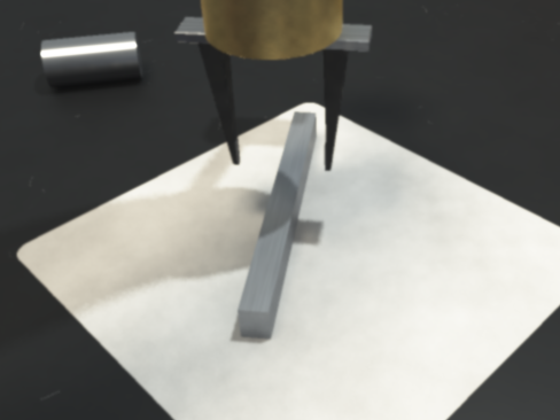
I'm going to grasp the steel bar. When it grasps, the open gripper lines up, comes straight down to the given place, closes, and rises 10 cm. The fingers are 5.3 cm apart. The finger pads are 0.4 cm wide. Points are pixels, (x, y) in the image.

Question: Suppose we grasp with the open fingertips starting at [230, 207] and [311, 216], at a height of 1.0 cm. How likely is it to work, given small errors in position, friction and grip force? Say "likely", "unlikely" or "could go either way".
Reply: likely
